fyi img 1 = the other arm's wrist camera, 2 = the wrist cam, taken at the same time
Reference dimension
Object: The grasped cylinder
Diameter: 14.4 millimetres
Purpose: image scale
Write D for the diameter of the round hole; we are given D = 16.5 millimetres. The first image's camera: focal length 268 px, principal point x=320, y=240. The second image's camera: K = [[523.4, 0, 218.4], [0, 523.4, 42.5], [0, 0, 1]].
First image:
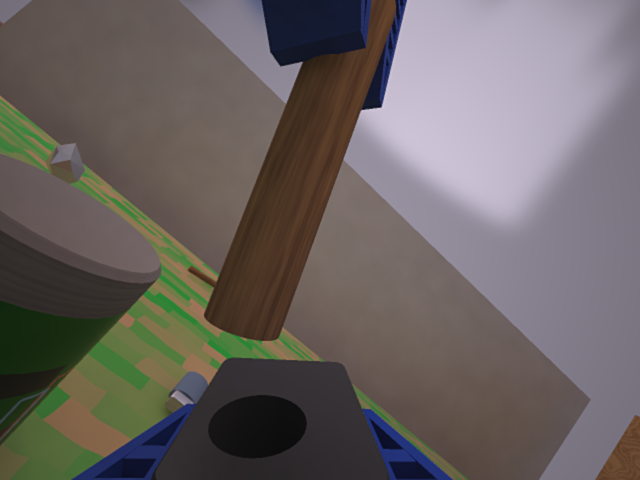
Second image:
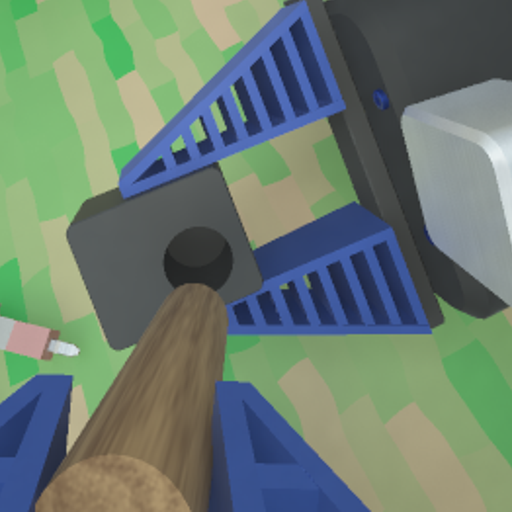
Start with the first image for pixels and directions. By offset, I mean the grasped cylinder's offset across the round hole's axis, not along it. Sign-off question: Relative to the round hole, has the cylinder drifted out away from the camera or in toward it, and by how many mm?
Out away from the camera, 4.3 mm
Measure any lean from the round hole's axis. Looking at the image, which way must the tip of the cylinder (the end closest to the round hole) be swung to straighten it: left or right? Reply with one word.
right
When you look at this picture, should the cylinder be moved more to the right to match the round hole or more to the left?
right
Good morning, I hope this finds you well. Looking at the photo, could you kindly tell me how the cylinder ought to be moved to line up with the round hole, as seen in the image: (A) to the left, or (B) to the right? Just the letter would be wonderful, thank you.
B
